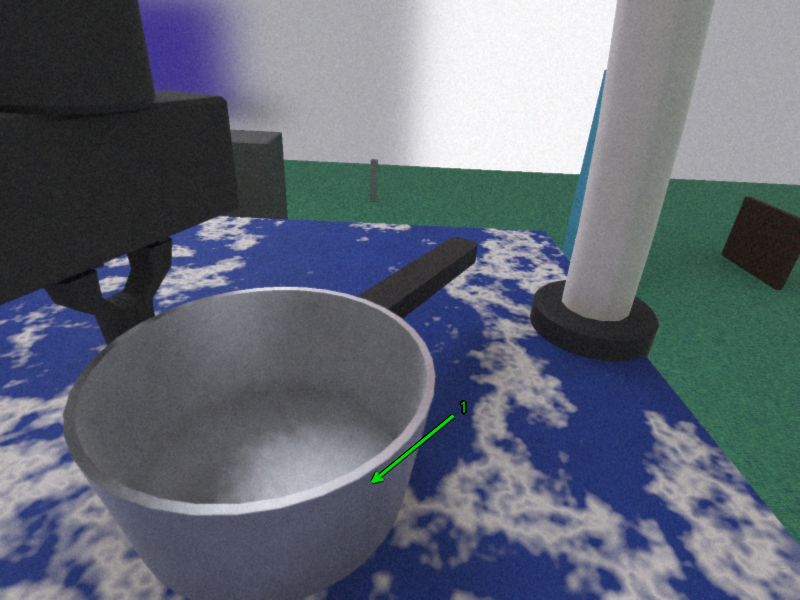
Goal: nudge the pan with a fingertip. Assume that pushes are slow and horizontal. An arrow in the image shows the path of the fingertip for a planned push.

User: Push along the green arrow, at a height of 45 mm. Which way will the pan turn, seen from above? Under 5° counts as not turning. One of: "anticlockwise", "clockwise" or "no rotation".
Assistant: clockwise
